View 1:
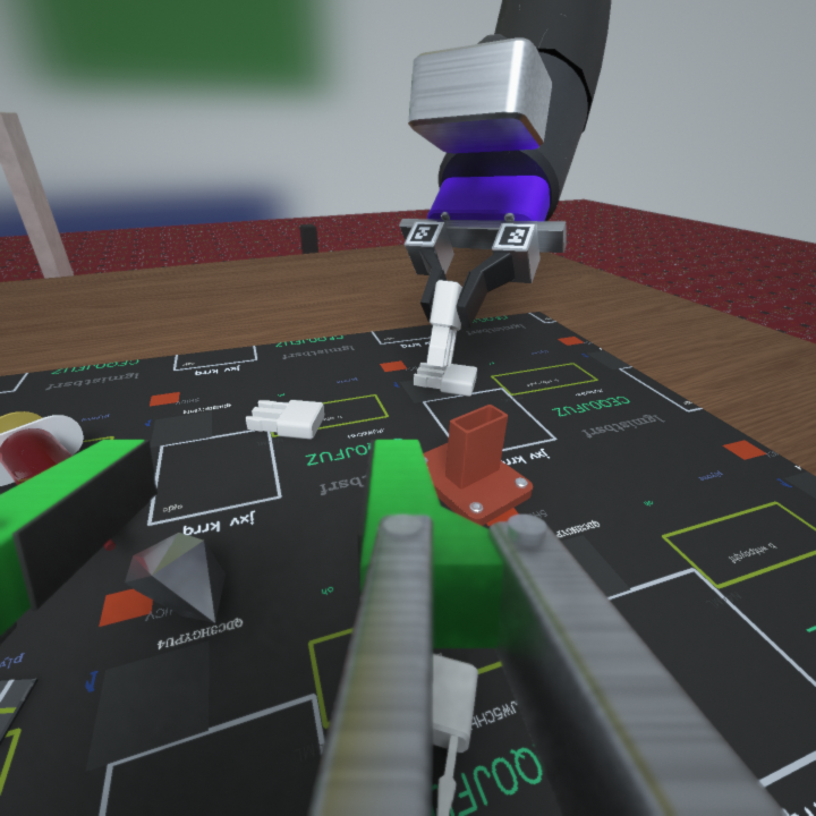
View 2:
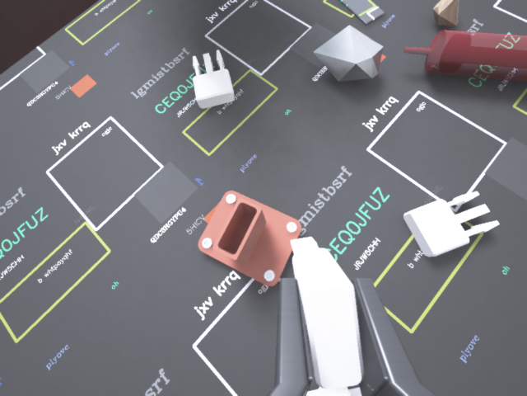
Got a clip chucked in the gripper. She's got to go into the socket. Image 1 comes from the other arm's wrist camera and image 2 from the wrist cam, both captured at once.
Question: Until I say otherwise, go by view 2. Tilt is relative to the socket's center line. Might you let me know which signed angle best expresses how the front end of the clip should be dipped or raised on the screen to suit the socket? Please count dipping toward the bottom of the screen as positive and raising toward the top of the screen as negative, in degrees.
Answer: +25°
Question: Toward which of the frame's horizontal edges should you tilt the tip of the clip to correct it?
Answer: Toward the bottom edge
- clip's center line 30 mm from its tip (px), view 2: [325, 313]
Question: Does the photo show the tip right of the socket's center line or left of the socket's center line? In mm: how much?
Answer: right, 28 mm
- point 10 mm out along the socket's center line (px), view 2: [233, 223]
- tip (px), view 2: [304, 263]
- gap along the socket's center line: 13 mm
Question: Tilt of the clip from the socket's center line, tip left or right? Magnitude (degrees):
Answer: left, 4 degrees
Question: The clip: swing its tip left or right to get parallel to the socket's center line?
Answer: right
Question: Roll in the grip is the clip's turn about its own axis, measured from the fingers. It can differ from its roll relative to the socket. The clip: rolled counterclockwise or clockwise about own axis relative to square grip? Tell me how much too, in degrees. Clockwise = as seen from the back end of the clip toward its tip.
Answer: counterclockwise, 10 degrees
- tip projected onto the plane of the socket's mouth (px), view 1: [437, 387]
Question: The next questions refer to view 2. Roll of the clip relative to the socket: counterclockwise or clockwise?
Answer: counterclockwise
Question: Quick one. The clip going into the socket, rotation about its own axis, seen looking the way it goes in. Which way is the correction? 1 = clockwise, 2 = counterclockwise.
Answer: 1
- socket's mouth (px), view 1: [479, 418]
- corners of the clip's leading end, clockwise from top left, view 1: [426, 364], [435, 364], [450, 366], [442, 366]
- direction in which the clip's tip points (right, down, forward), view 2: [0.00, -0.15, 0.99]
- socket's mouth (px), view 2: [237, 227]
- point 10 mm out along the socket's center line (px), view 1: [481, 399]
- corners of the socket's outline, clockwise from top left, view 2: [240, 201], [258, 209], [234, 256], [216, 246]
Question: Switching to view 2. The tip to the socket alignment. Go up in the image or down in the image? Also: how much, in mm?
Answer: up, 16 mm
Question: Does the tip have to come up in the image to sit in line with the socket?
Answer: yes
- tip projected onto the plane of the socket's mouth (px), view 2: [302, 264]
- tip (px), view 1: [439, 365]
